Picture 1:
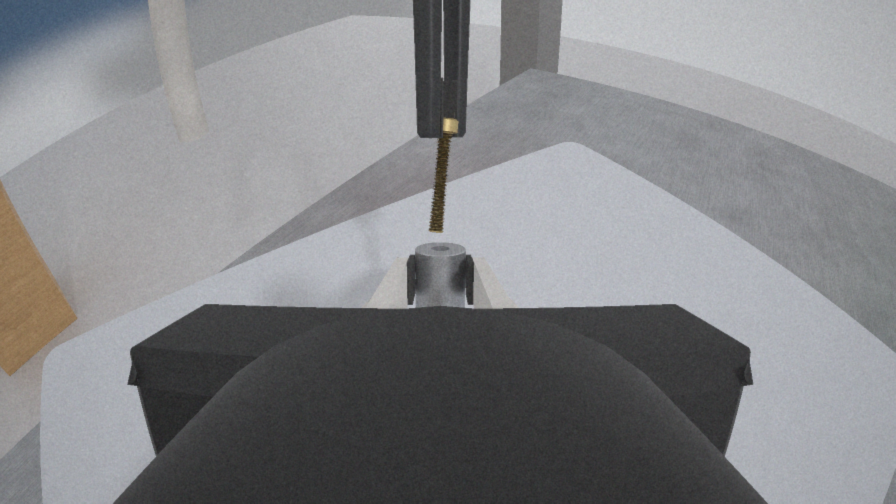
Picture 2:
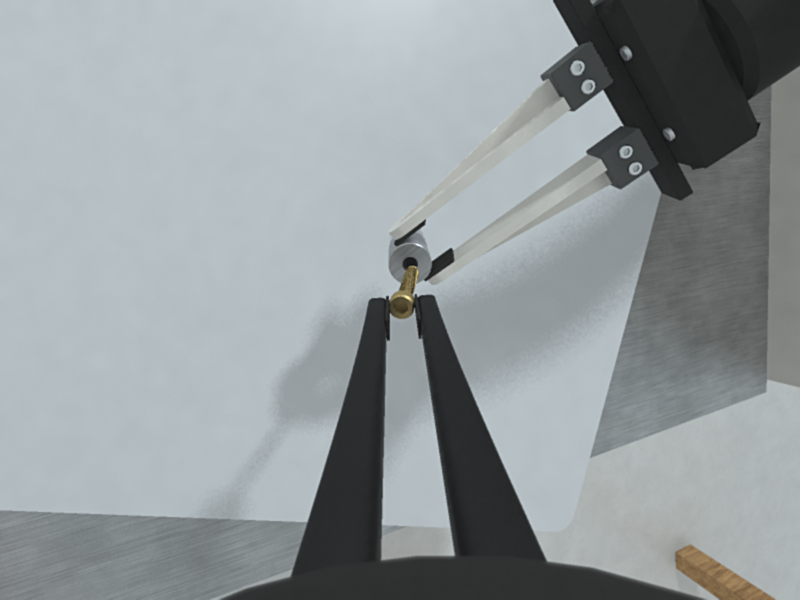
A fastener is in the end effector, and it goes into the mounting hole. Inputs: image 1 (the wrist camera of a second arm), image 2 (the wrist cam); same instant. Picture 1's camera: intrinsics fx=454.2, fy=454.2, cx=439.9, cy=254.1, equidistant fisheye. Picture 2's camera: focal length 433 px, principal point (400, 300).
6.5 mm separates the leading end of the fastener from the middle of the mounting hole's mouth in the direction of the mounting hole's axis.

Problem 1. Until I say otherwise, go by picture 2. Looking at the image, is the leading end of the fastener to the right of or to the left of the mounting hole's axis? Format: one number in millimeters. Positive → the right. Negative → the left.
+0.5
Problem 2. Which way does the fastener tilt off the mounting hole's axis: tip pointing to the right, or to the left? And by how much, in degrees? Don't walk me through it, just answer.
right, 8°
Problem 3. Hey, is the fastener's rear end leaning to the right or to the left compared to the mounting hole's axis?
left
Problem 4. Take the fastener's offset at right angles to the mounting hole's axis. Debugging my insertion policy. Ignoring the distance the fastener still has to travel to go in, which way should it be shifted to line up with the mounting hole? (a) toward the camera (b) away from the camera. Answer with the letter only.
a
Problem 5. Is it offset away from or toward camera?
Away
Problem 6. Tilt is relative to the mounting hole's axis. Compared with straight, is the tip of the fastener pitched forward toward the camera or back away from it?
The tip is pitched back away from the camera.
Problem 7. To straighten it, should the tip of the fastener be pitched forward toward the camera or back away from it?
The tip should be pitched forward toward the camera.
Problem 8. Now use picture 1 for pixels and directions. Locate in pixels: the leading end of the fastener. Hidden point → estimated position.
(435, 231)
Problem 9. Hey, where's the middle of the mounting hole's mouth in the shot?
(440, 248)
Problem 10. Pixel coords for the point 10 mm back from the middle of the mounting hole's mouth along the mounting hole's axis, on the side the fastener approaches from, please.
(440, 223)
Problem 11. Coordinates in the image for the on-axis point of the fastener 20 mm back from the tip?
(440, 179)
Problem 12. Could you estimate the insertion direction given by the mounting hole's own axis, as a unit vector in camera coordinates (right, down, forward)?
[0.00, 0.96, 0.28]
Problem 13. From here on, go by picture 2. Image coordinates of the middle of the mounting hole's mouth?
(410, 264)
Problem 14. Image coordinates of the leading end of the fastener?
(412, 272)
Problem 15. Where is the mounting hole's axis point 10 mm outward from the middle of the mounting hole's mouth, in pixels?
(411, 270)
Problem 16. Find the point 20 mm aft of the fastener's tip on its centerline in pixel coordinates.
(407, 286)
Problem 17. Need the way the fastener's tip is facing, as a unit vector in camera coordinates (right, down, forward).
[0.12, -0.35, 0.93]
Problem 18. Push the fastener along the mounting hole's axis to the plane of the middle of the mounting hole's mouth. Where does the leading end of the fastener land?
(411, 267)
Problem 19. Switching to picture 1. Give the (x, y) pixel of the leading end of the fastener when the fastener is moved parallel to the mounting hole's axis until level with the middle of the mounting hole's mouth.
(435, 248)
